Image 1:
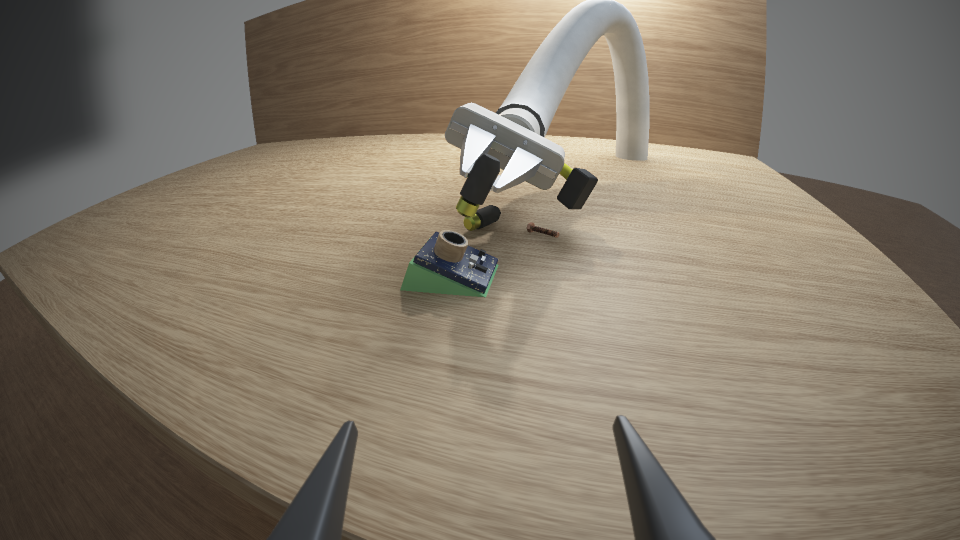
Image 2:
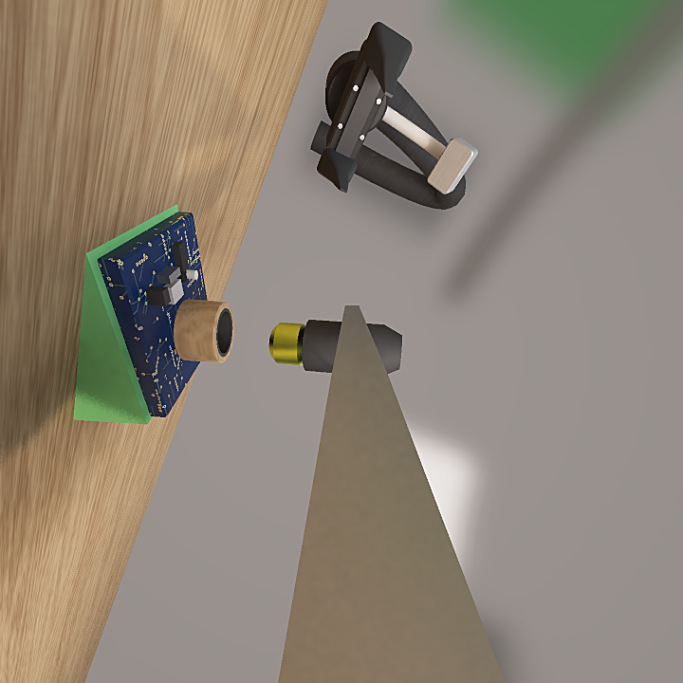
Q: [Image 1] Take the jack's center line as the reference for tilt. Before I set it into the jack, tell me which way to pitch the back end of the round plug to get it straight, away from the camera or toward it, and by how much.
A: Toward the camera by 6°
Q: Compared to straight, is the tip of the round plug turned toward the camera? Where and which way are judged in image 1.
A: Yes
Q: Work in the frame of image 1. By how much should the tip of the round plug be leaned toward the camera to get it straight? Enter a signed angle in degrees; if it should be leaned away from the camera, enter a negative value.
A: -6°
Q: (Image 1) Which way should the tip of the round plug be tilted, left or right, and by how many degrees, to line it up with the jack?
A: Right, 5 degrees
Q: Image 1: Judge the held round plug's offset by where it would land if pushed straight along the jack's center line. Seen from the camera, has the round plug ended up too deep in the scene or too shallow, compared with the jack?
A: Too deep
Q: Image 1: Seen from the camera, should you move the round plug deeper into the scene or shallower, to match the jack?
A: Shallower
